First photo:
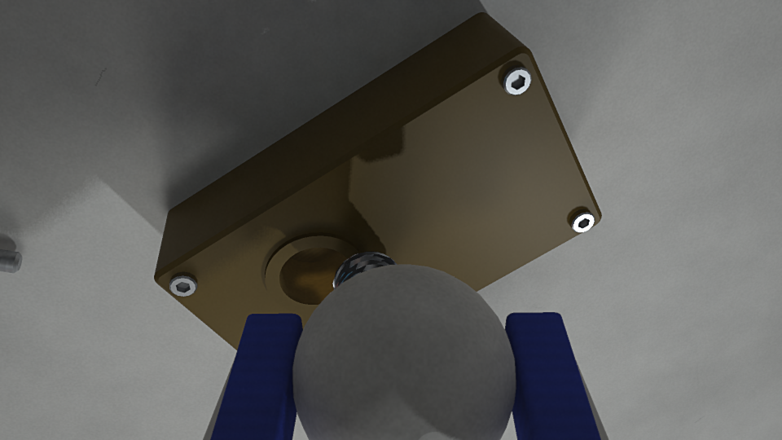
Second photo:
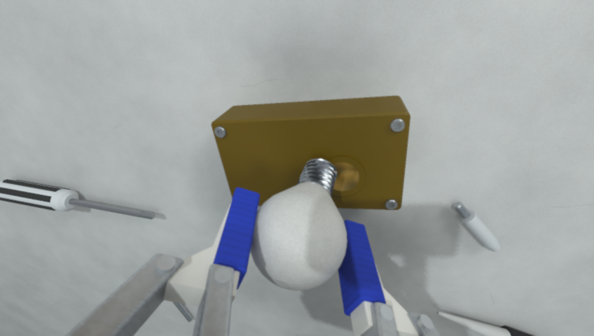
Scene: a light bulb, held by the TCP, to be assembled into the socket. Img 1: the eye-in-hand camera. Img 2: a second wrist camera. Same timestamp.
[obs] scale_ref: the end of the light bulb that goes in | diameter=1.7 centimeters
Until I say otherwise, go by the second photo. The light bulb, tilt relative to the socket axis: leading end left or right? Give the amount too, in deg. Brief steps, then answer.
Leading end at (321, 169)
50 mm back along its center line: (289, 261)
If it were straight, that would be at (305, 245)
The difference has a component of 15.2 px left
At about 2.81 px/mm, that's 15.2 / 2.81 = 5.4 mm
Its back end leans asin(5.4 / 50) = 6° that way, so its leading end points right
=> Right, 6°
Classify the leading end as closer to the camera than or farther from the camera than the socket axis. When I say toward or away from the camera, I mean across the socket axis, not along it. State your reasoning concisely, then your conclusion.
The second photo: leading end at (321, 169), socket at (341, 177)
The first photo: leading end at (367, 282), socket at (316, 277)
Let g be the gap along the axis, d the offset away from the second photo's camera, and s the offset to the right in the second photo
s ≈ -10.9 mm
In the second photo it looks -2.8 mm out along the axis: 0.54 g + 0.84 d + 0.06 s = -2.8
In the first photo it looks 3.0 mm out along the axis: 0.64 g - 0.73 d + 0.25 s = 3.0
Solving: g = 3.5 mm, d = -4.8 mm
=> Closer
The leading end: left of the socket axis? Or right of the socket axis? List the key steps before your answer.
Leading end at (321, 169), socket at (341, 177)
Gap along the axis ≈ 3.5 mm
Pushed straight in, it lands at (321, 166)
Its miss has a component of 21.4 px left
Scale that way ≈ 1.97 px/mm
Offset = 21.4 / 1.97 = 10.9 mm
=> Left
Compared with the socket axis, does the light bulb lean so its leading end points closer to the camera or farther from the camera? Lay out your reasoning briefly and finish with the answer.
If it were straight, the light bulb would be seen about 32° from end-on
It's seen about 47° from end-on
Its back end leans 47 - 32 = 15° farther from the camera, so its leading end points closer to the camera
=> Closer
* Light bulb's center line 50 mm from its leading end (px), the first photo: (418, 412)
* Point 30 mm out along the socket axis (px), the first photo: (329, 373)
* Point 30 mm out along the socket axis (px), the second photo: (338, 215)
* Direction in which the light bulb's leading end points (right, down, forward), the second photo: [0.31, -0.67, 0.67]
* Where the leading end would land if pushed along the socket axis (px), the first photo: (365, 273)
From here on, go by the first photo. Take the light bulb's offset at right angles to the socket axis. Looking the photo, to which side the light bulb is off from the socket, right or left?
Right
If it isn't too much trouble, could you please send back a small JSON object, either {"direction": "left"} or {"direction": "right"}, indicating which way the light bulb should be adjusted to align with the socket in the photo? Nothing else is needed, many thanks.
{"direction": "left"}
